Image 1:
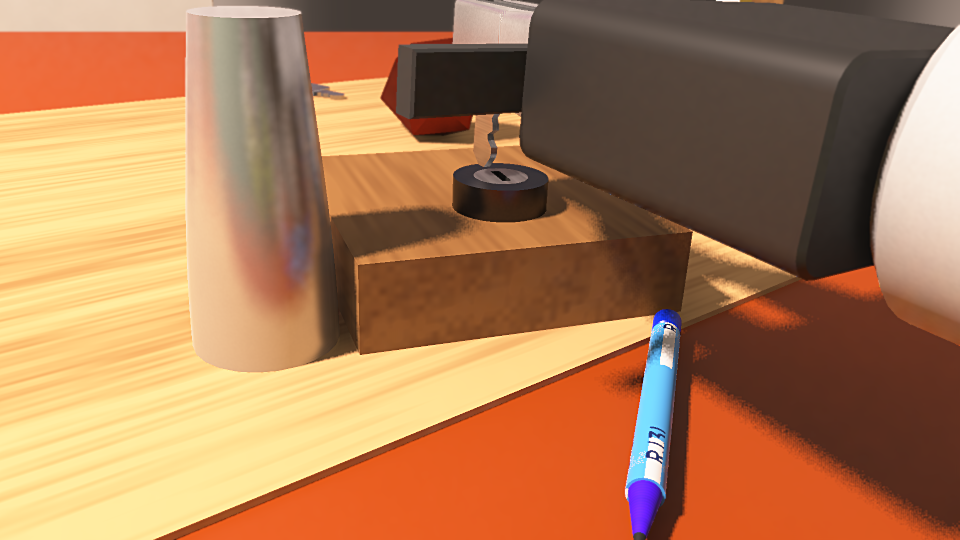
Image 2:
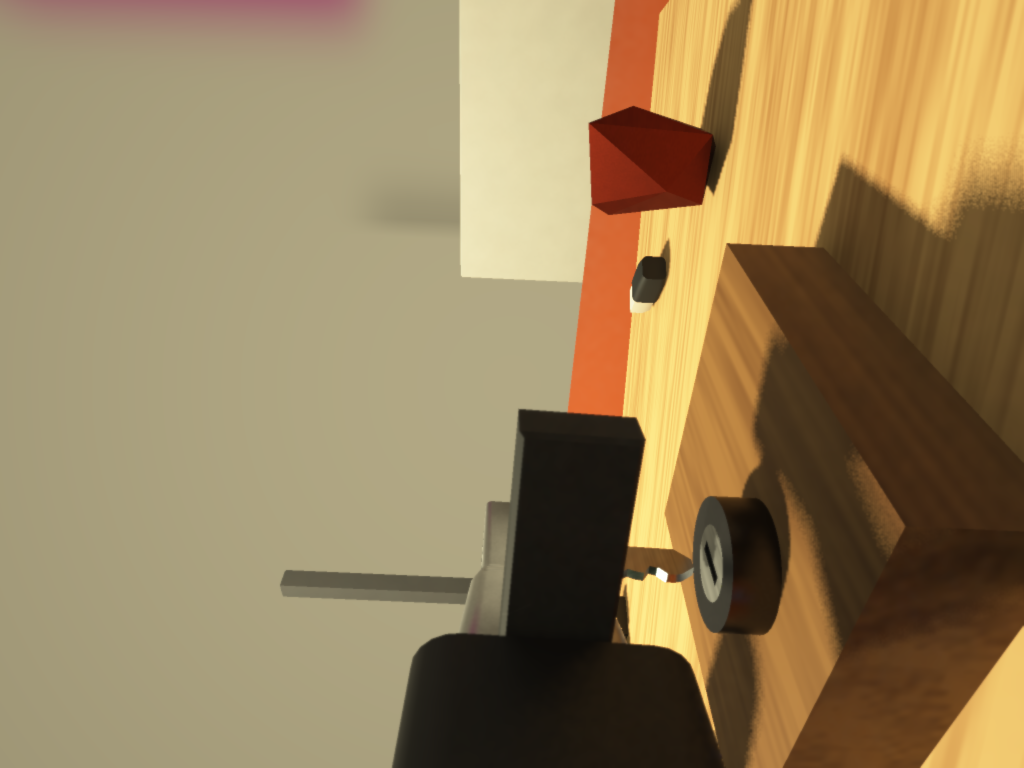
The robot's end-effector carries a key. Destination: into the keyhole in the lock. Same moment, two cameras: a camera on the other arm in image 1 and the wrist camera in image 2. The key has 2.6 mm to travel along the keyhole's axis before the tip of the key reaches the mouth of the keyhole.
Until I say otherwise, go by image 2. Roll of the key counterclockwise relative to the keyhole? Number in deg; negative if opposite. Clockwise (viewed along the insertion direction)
12

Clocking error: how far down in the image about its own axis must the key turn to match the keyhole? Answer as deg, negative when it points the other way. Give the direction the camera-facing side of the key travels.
12

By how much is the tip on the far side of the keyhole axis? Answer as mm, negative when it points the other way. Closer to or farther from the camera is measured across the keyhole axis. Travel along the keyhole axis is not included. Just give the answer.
5

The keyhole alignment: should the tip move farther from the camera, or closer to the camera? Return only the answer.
Closer

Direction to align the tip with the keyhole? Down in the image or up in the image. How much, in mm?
Up, 1 mm

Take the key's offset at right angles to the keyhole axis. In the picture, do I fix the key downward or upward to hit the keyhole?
Fix it upward in the picture.

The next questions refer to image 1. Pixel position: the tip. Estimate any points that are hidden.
(484, 165)

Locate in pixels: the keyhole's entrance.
(500, 176)

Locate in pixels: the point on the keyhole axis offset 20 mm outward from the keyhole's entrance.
(504, 103)

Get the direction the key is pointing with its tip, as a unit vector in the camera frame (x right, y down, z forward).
[-0.07, 0.92, 0.38]

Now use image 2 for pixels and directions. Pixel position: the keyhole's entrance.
(710, 562)

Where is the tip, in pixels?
(691, 567)

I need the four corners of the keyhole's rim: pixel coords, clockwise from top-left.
(706, 540), (717, 577), (715, 586), (704, 549)

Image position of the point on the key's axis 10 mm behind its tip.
(643, 563)

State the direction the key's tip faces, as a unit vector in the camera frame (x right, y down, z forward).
[1.00, 0.07, 0.03]

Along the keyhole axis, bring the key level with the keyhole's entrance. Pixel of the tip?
(704, 567)

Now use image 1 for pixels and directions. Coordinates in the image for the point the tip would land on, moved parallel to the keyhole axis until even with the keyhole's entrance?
(483, 174)
